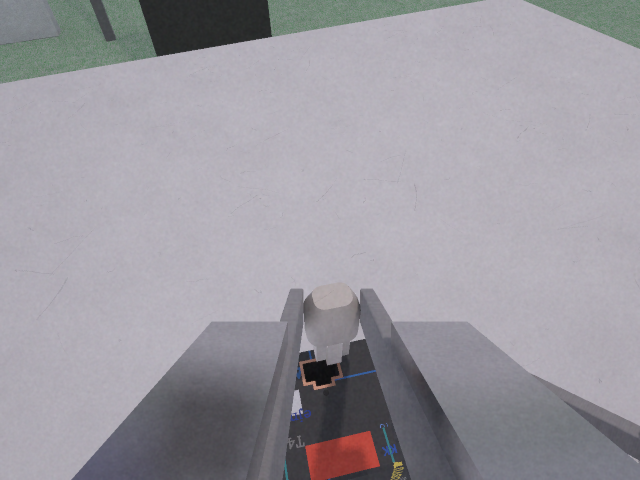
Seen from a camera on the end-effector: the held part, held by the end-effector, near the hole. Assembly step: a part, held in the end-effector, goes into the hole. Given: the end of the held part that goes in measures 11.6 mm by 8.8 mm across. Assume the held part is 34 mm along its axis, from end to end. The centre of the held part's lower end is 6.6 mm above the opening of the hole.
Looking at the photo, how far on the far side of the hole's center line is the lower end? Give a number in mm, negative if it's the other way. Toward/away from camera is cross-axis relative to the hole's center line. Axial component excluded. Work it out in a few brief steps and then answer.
Lower end at [330, 349], hole at [320, 369]
Gap along the axis ≈ 6.6 mm
Pushed straight in, it lands at [330, 358]
Its miss has a component of 10.3 px away from the camera
Scale that way ≈ 2.57 px/mm
Offset = 10.3 / 2.57 = 4.0 mm
Final answer: 4.0

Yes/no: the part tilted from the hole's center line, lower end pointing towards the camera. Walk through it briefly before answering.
If it were straight, the part would be seen about 29° from end-on
It's seen about 27° from end-on
Its top leans 29 - 27 = 2° towards the camera, so its lower end points away from the camera
Final answer: no

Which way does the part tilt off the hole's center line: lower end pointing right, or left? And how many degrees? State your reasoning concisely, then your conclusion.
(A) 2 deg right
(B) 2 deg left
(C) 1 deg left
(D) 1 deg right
Lower end at [330, 349]
30 mm back along its center line: [332, 302]
If it were straight, that would be at [328, 300]
The difference has a component of 3.5 px right
At about 3.33 px/mm, that's 3.5 / 3.33 = 1.1 mm
Its top leans asin(1.1 / 30) = 2° that way, so its lower end points left
Final answer: B

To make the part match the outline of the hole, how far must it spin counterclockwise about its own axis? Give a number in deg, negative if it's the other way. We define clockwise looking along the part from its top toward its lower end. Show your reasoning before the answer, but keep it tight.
Across its lower end, its midline runs from [314, 353] to [346, 346]
Matched to the hole, that would run from [314, 352] to [346, 346]
So it's rolled about 1° counterclockwise
Final answer: -1
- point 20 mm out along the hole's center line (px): [318, 341]
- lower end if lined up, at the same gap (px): [320, 360]
